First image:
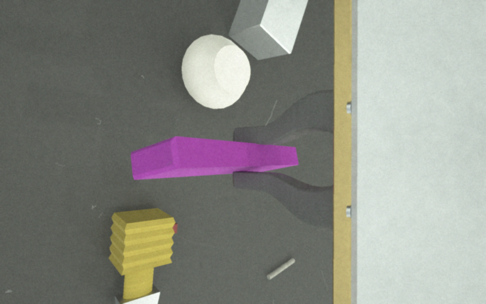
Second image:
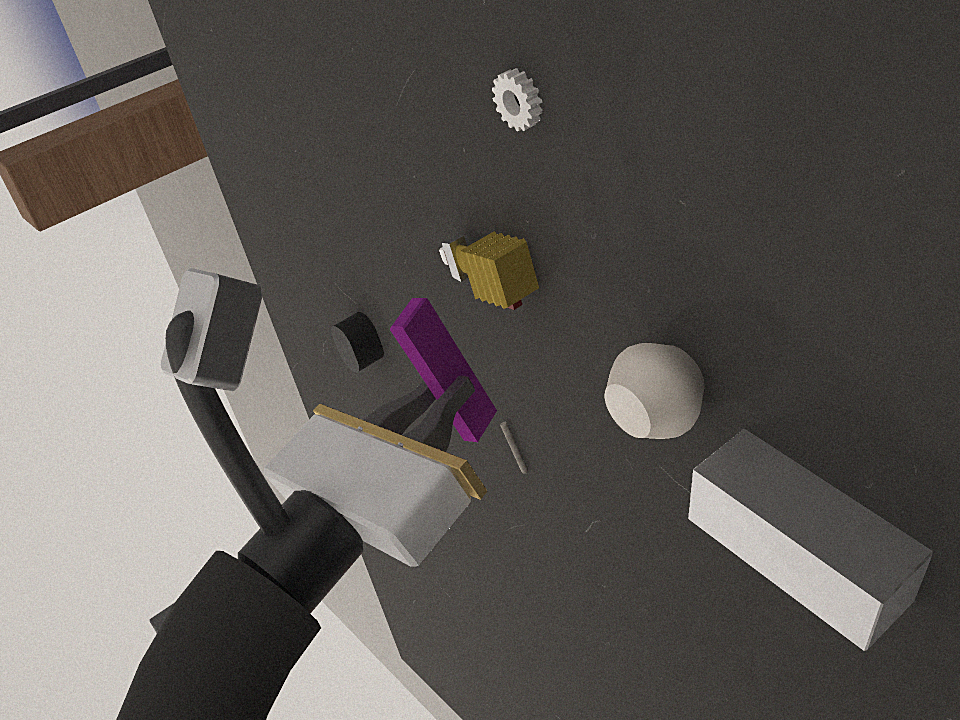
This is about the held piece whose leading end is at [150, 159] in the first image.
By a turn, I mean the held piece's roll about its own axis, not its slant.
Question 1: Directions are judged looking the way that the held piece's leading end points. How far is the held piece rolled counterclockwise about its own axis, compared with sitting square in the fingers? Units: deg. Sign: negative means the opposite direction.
-11
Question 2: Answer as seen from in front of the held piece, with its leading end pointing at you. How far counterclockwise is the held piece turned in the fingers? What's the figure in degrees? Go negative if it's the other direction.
11
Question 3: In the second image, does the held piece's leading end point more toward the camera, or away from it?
toward
